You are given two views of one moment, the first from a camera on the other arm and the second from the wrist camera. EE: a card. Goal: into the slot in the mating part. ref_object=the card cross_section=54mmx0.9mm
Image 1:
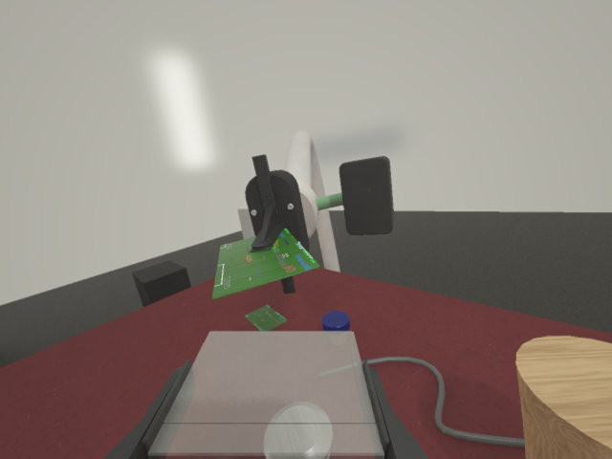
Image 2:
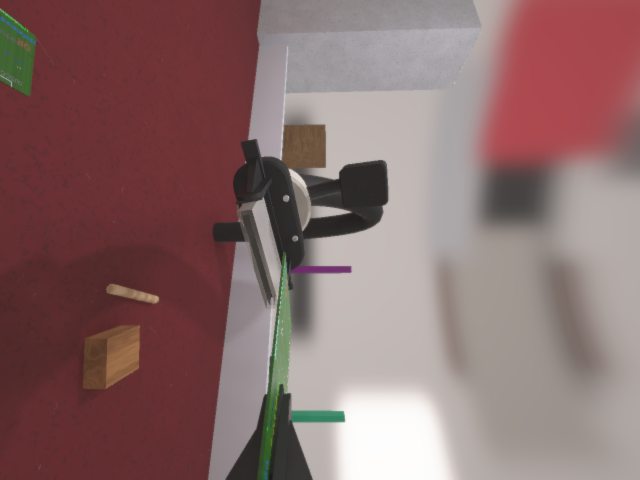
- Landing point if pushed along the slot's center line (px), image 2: [288, 270]
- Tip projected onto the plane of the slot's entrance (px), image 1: [261, 310]
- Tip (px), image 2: [287, 293]
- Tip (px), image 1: [269, 282]
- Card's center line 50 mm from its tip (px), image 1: [258, 250]

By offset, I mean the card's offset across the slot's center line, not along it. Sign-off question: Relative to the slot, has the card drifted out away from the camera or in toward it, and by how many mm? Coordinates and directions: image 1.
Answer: In toward the camera, 12.7 mm
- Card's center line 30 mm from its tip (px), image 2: [283, 354]

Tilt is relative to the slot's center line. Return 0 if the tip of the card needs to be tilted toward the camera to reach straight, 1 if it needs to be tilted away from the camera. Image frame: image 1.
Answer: 1

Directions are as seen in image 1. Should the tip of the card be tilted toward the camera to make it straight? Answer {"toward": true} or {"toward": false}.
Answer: {"toward": false}

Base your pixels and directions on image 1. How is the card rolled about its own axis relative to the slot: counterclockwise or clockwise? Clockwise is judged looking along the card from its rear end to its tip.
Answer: Clockwise

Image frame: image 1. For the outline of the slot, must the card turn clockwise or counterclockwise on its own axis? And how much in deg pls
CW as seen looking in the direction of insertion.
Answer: Counterclockwise, 10°
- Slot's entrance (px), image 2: [259, 263]
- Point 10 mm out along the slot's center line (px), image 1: [283, 322]
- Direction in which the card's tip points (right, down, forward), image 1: [0.28, 0.23, -0.93]
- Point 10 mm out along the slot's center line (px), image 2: [257, 273]
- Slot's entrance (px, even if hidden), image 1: [281, 339]

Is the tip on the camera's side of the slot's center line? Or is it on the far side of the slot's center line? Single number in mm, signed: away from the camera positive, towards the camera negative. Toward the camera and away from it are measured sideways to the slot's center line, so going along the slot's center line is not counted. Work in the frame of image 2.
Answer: 2.0

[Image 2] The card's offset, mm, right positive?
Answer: 16.4 mm

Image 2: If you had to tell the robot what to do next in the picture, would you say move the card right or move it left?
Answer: I'd say move it left.
